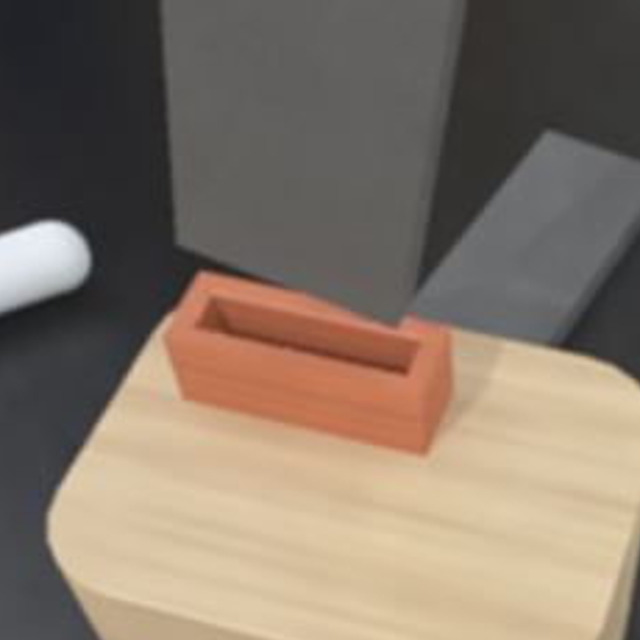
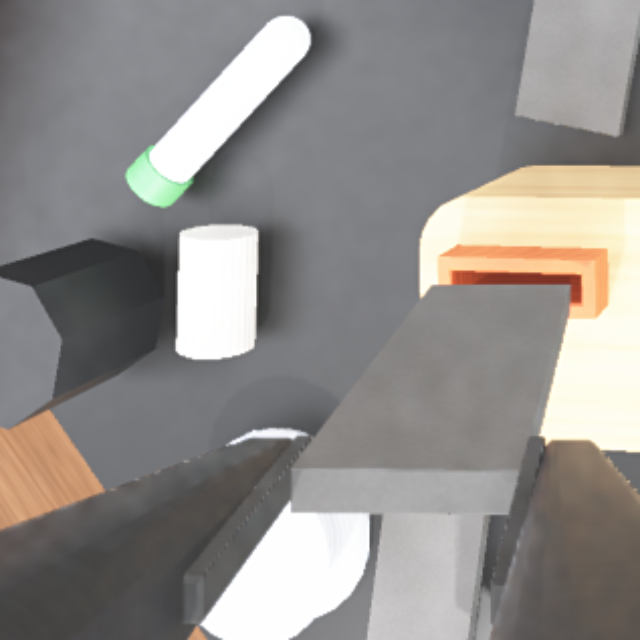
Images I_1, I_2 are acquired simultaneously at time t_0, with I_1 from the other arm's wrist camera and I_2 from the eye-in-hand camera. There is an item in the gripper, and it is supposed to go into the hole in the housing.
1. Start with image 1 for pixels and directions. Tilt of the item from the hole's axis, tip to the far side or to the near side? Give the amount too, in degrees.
6° to the far side
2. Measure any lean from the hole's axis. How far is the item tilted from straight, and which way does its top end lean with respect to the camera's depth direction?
6 degrees, top end toward the camera
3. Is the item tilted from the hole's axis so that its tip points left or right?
Left
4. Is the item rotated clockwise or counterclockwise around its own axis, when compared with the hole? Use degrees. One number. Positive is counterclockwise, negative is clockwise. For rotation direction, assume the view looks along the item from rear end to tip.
-1
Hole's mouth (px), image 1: (306, 331)
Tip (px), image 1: (296, 273)
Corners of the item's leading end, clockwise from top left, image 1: (197, 215), (412, 300), (396, 332), (177, 245)
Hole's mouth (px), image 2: (515, 287)
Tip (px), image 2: (500, 298)
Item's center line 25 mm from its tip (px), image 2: (481, 336)
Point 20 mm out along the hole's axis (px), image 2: (480, 315)
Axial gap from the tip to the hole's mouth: 9 mm
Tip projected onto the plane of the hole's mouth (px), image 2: (515, 286)
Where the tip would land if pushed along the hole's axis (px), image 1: (307, 330)
